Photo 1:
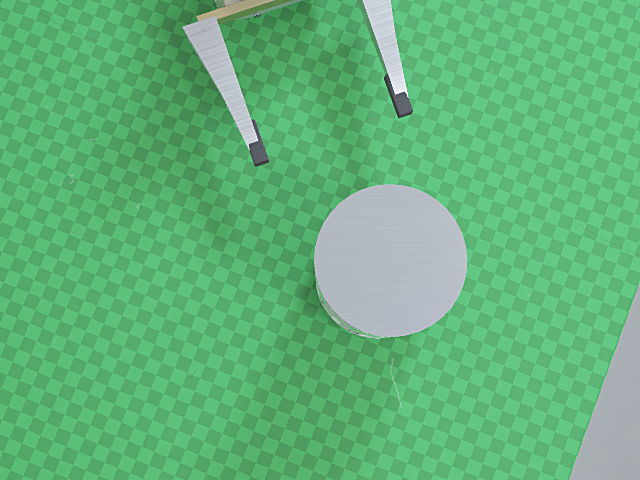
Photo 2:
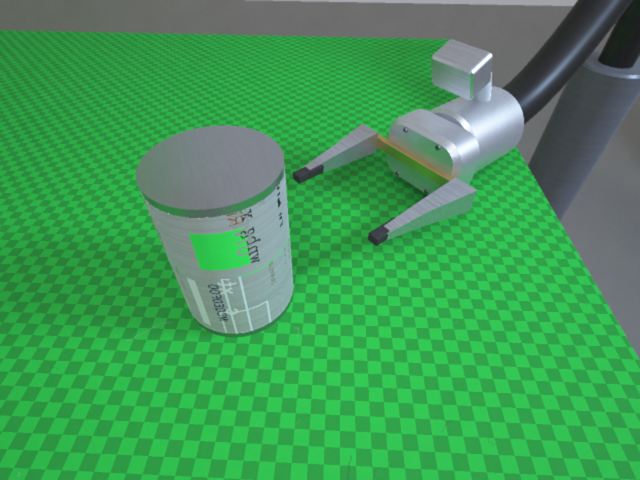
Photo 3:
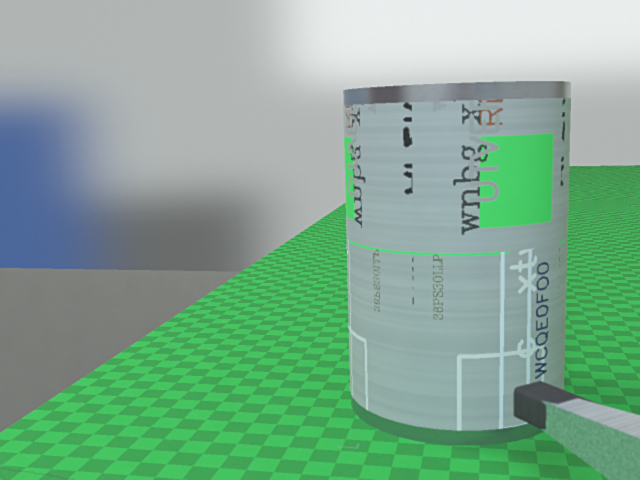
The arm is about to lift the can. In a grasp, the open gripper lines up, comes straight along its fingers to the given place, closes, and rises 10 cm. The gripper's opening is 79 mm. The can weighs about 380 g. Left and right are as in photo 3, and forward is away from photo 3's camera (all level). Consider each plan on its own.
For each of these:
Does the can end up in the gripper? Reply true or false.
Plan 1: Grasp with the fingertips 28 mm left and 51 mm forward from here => false
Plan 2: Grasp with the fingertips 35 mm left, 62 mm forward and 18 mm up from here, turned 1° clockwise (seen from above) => true
